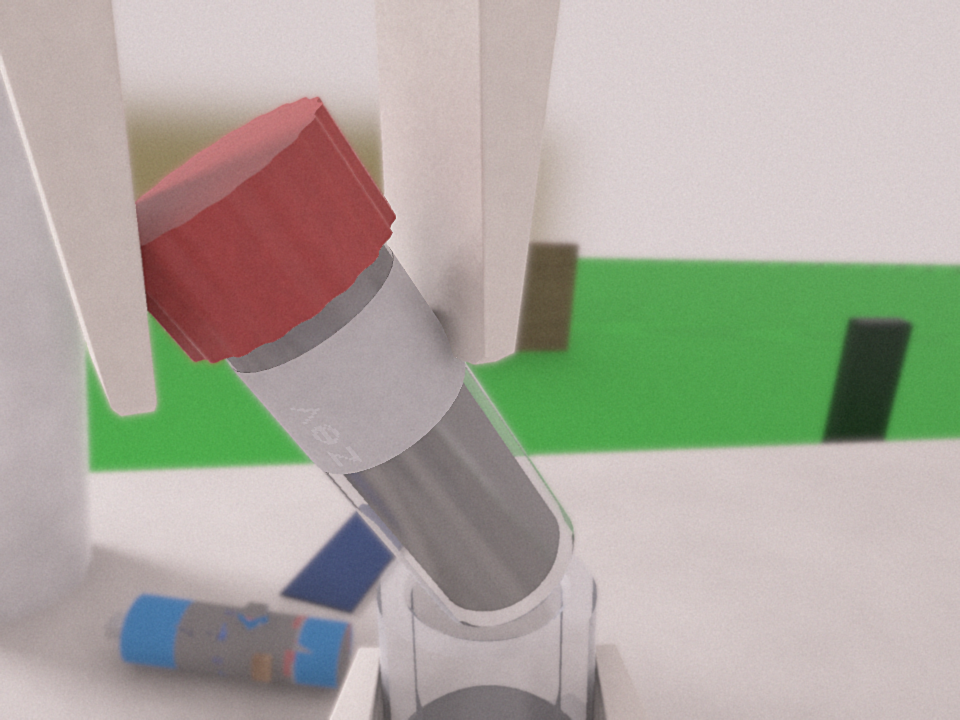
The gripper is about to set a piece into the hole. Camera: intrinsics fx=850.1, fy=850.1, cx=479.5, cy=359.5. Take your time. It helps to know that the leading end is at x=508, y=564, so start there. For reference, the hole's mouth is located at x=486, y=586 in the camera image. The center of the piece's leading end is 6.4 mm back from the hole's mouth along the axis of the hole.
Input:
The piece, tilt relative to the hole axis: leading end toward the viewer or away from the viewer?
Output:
away
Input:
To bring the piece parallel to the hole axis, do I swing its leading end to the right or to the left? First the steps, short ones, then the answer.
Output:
Leading end at x=508, y=564
30 mm back along its center line: x=321, y=319
If it were straight, that would be at x=506, y=239
The difference has a component of 179.8 px to the left
At about 13.03 px/mm, that's 179.8 / 13.03 = 13.8 mm
Its rear end leans asin(13.8 / 30) = 27° that way, so its leading end points to the right
Final answer: left
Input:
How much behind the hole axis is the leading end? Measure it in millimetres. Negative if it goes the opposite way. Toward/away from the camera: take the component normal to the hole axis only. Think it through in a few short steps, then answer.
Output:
Leading end at x=508, y=564, hole at x=486, y=586
Gap along the axis ≈ 6.4 mm
Pushed straight in, it lands at x=508, y=623
Its miss has a component of 37.4 px toward the viewer
Scale that way ≈ 6.21 px/mm
Offset = 37.4 / 6.21 = 6.0 mm
Final answer: -6.0
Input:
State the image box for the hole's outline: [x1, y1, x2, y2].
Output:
[410, 545, 563, 634]
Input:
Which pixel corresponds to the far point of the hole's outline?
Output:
x=487, y=545
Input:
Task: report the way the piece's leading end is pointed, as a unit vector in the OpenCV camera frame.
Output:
[0.48, 0.72, 0.50]
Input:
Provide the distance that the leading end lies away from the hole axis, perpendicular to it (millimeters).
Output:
6.4
